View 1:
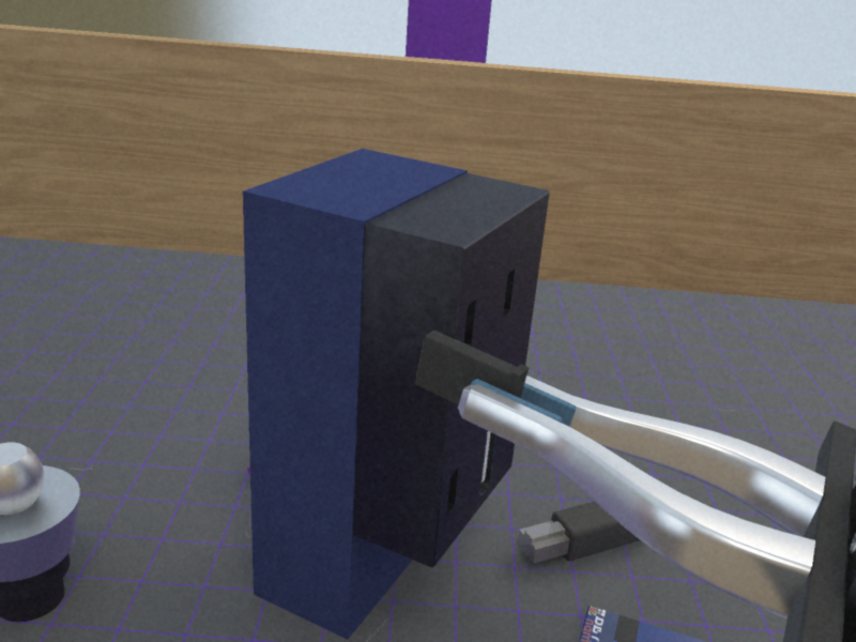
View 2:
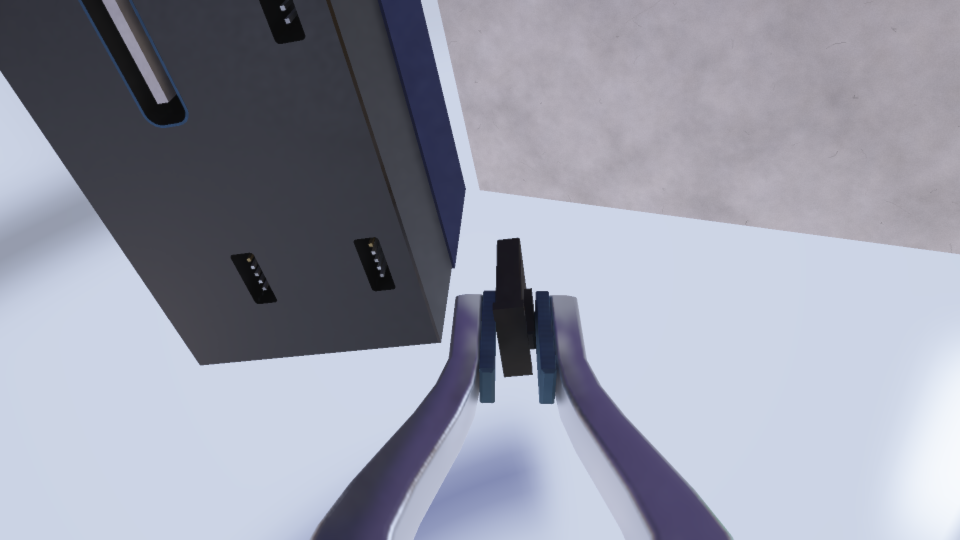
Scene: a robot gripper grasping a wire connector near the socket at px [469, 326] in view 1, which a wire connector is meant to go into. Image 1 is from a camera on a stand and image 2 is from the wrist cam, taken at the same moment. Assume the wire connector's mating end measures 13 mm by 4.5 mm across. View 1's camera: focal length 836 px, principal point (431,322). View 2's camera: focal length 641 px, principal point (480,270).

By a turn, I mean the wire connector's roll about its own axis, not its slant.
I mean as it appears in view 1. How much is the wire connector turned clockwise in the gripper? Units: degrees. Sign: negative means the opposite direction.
-8
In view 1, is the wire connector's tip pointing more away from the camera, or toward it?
Away
